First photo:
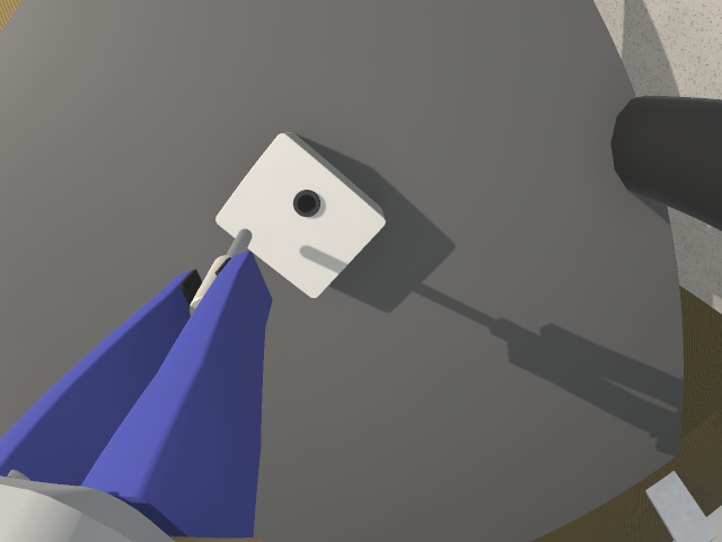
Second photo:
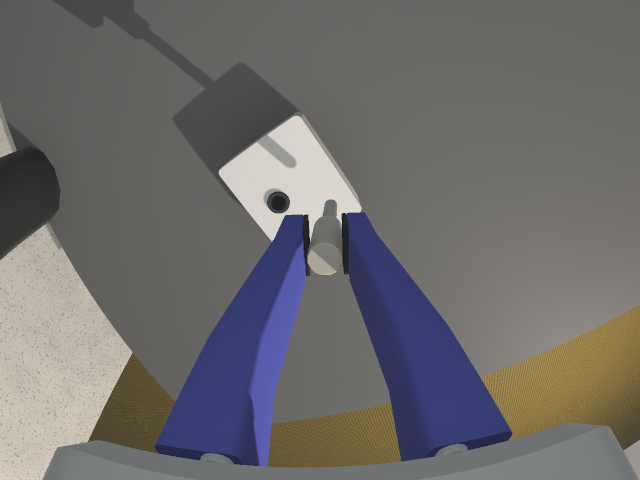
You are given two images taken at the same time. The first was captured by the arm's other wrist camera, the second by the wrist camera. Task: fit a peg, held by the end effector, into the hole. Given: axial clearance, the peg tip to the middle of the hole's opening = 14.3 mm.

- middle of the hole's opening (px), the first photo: [306, 203]
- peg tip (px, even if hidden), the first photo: [245, 234]
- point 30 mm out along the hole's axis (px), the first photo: [298, 217]
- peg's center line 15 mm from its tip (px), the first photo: [240, 245]
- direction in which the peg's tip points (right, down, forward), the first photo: [-0.12, -0.44, 0.89]
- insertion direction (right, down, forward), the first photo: [-0.04, -0.38, 0.93]
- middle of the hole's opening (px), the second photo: [278, 203]
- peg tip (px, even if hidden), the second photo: [330, 204]
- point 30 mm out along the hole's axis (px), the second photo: [272, 221]
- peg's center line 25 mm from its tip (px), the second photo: [329, 217]
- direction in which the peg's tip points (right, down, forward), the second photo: [0.04, -0.37, 0.93]
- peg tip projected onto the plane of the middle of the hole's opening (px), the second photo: [330, 197]
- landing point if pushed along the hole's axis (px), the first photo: [252, 227]
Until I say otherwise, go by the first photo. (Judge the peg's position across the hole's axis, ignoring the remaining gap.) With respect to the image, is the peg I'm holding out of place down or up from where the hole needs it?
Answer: down
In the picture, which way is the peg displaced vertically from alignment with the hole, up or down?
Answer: Down
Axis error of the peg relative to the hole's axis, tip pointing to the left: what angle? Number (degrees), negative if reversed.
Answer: 5
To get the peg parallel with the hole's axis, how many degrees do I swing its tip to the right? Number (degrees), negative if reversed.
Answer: 5
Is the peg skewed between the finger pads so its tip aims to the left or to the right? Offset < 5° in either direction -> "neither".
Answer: neither
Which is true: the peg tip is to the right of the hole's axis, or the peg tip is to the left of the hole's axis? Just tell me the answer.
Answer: left
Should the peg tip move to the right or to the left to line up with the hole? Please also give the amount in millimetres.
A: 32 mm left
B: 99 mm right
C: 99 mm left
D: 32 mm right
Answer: D
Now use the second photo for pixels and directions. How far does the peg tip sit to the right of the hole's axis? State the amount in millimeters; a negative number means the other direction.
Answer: 34
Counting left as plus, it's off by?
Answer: -34 mm
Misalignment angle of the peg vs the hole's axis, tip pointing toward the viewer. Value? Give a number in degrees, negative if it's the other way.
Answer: -4
